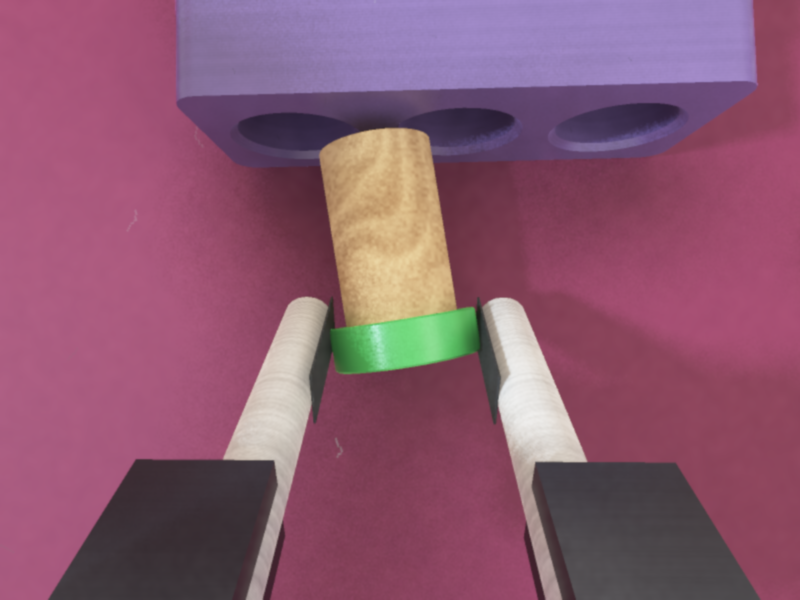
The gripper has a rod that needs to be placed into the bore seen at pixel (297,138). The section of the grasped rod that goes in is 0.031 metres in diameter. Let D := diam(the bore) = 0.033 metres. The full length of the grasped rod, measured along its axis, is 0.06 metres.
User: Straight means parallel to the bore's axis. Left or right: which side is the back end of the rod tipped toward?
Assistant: Right
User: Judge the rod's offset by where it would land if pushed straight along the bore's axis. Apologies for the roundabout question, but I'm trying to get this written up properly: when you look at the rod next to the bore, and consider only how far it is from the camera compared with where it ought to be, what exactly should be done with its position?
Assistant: Move it farther from the camera
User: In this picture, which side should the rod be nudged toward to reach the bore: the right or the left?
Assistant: It should be nudged toward the left.
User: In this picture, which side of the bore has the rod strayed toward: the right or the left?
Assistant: It has strayed toward the right.
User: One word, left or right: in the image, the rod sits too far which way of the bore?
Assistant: right
